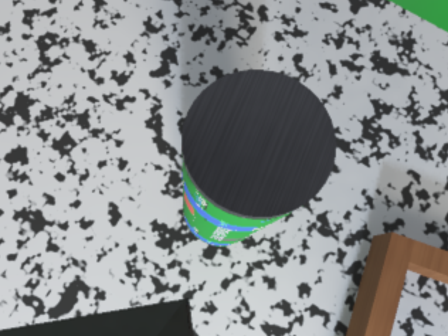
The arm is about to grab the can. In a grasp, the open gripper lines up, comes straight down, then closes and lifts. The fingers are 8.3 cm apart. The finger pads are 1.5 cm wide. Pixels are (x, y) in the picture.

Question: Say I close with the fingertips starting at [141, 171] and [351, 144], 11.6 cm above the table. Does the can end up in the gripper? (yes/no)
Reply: yes
